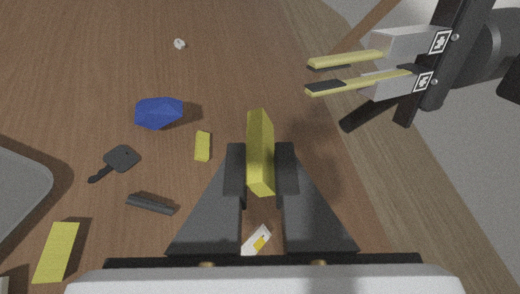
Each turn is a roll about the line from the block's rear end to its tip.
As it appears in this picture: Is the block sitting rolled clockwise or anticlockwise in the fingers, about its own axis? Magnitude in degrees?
23 degrees anticlockwise
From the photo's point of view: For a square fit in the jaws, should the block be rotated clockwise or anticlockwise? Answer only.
clockwise
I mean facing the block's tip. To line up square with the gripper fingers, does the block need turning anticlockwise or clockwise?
anticlockwise
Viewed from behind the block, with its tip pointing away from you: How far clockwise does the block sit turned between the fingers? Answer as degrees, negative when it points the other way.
-23
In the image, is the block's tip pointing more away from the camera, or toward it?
away
